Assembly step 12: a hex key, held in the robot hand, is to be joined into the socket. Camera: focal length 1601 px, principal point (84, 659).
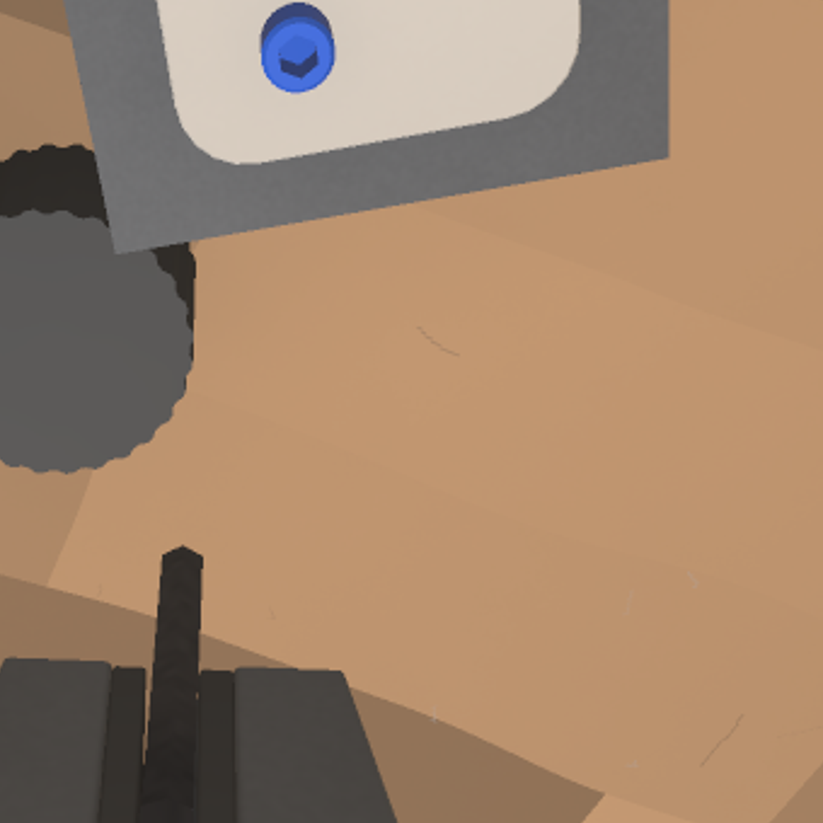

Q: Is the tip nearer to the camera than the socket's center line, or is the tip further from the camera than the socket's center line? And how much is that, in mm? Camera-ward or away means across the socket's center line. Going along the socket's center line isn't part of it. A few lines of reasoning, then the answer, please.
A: Tip at (182, 564), socket at (298, 56)
Gap along the axis ≈ 41.1 mm
Pushed straight in, it lands at (190, 327)
Its miss has a component of 262.5 px further from the camera
Scale that way ≈ 11.04 px/mm
Offset = 262.5 / 11.04 = 23.8 mm
=> 23.8 mm further

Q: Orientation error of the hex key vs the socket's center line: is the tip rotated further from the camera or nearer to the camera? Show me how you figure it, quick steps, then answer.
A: If it were straight, the hex key would be seen about 33° from end-on
It's seen about 29° from end-on
Its back end leans 33 - 29 = 4° nearer to the camera, so its tip points further from the camera
=> Further

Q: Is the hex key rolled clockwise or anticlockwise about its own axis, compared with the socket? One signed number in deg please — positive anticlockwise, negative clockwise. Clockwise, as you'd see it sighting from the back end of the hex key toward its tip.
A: -12

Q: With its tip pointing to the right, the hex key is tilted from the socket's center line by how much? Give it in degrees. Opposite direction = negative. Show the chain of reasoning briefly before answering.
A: Tip at (182, 564)
20 mm back along its center line: (172, 721)
If it were straight, that would be at (176, 737)
The difference has a component of 2.7 px to the left
At about 16.09 px/mm, that's 2.7 / 16.09 = 0.2 mm
Its back end leans asin(0.2 / 20) = 1° that way, so its tip points to the right
=> 1

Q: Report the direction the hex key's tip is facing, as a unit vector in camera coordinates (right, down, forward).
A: [0.08, -0.54, 0.84]

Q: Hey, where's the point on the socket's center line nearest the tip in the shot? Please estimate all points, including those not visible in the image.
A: (324, 240)

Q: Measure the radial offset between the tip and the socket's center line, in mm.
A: 25.9
